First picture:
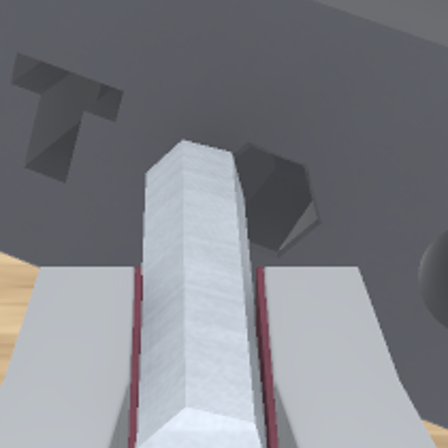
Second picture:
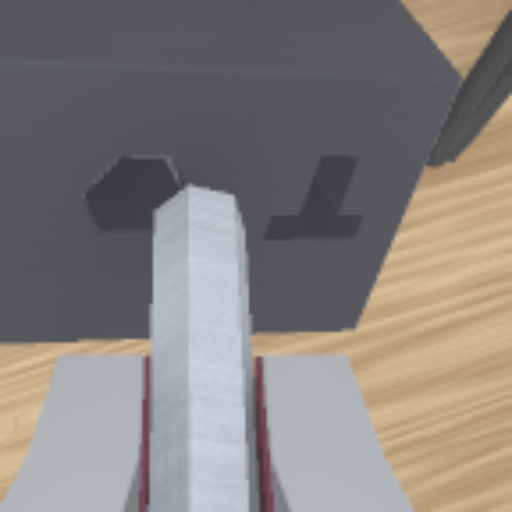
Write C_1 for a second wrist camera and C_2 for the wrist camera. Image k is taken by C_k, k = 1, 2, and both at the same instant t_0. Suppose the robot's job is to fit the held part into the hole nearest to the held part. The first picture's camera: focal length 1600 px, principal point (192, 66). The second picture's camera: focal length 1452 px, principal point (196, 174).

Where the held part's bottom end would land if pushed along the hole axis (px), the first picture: (205, 174)
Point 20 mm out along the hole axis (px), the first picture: (217, 260)
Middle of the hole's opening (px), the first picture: (262, 201)

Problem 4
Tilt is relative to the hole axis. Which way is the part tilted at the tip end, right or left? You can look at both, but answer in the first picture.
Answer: Left

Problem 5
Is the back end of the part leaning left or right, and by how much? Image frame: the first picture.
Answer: Right, 18°
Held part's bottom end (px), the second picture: (199, 221)
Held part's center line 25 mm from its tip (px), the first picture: (197, 277)
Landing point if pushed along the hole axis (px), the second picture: (190, 202)
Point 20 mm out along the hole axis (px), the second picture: (182, 296)
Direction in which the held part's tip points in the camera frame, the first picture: [-0.01, -0.34, 0.94]
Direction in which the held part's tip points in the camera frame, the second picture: [-0.01, -0.59, 0.81]
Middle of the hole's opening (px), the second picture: (136, 198)
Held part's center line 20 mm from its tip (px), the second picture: (201, 320)

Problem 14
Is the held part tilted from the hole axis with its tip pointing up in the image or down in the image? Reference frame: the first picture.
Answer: Up

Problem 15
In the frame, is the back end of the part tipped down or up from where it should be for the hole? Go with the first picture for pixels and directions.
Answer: down

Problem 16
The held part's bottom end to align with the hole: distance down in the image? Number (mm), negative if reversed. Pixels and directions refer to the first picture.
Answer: 2.8

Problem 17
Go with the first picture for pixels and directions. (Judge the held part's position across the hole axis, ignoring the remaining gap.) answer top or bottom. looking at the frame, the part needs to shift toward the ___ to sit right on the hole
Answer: bottom

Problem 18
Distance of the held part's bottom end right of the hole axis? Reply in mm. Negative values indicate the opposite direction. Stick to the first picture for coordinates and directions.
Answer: -7.6

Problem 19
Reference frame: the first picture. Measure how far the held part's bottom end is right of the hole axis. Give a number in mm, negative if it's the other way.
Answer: -7.6
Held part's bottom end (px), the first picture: (195, 185)
